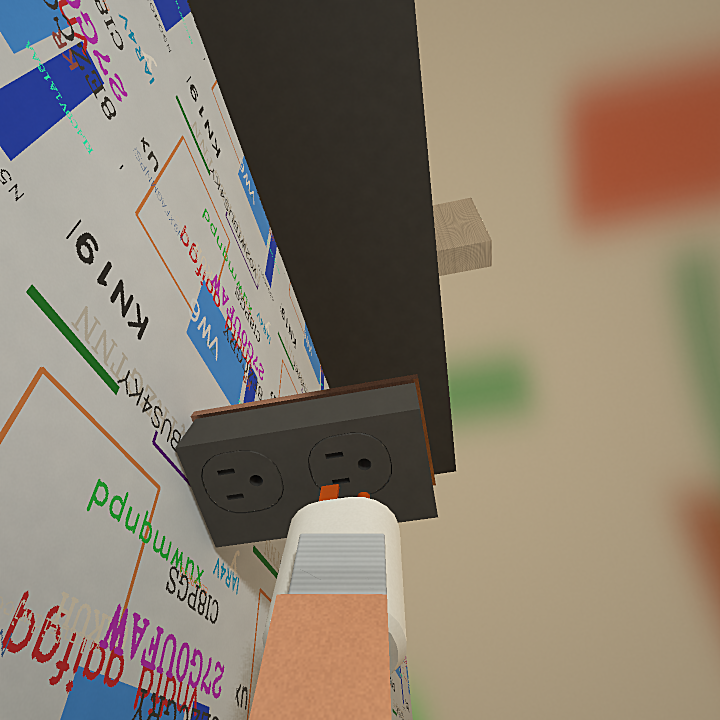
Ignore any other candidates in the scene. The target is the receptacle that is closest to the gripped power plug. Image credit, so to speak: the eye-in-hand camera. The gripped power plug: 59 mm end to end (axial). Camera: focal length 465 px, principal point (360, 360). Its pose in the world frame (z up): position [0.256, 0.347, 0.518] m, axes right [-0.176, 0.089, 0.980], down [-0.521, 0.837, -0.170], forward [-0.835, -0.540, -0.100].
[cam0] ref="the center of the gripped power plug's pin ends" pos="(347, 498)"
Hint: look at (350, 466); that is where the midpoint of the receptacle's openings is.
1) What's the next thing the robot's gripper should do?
It's lined up and straight, so guide it straight in.
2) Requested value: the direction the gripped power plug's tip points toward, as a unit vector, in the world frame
[-0.58, -0.81, 0.01]
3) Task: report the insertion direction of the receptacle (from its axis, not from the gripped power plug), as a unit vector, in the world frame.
[-0.58, -0.82, 0.00]
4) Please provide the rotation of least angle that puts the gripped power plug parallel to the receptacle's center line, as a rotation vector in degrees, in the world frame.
[0, 0, 0]
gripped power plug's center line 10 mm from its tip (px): (346, 517)
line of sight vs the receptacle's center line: 36°
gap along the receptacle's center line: 19.1 mm
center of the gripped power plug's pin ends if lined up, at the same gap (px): (347, 497)
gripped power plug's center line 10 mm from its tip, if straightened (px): (346, 517)
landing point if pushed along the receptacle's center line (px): (350, 467)
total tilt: 1°
